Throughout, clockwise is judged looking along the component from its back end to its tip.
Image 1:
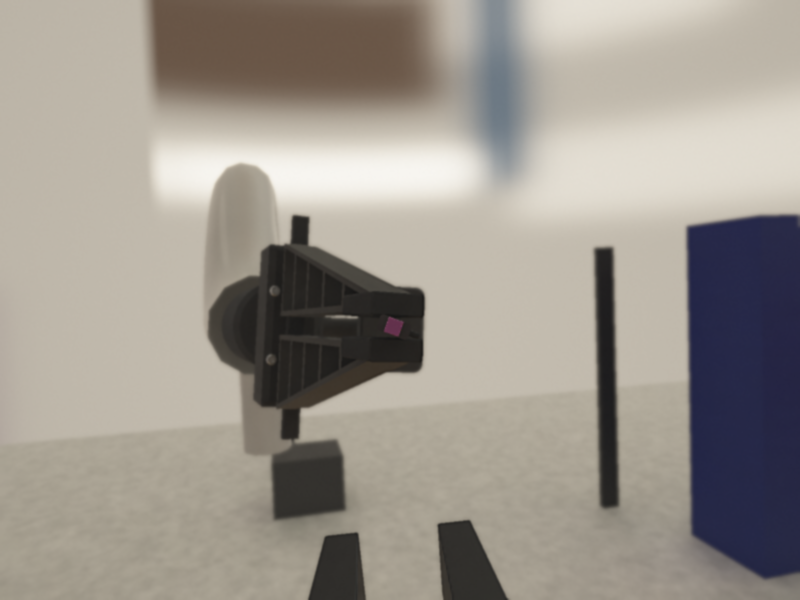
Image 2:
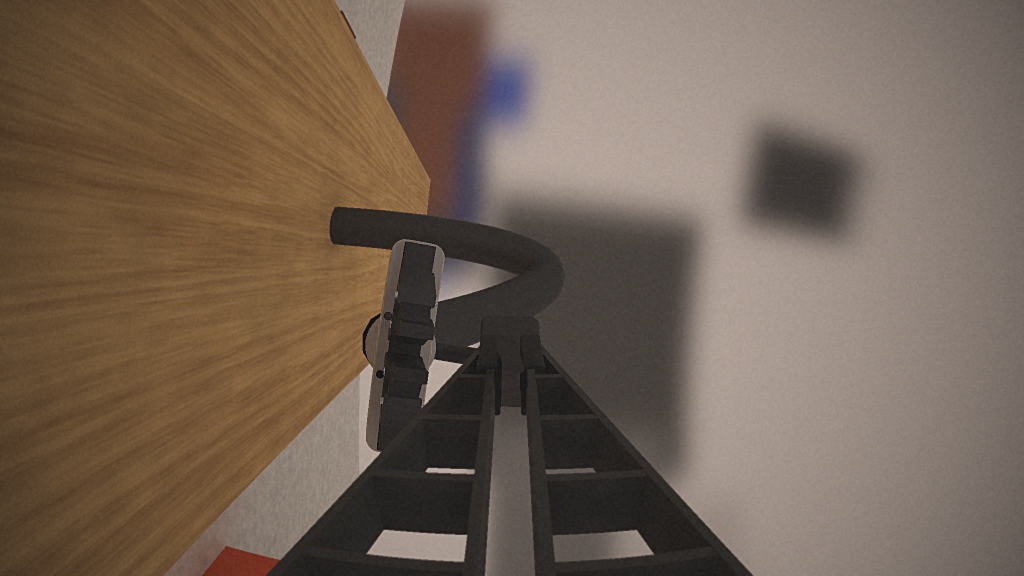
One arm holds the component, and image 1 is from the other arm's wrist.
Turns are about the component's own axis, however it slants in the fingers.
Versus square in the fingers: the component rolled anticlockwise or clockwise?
Anticlockwise
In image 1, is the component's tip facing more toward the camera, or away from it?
Toward
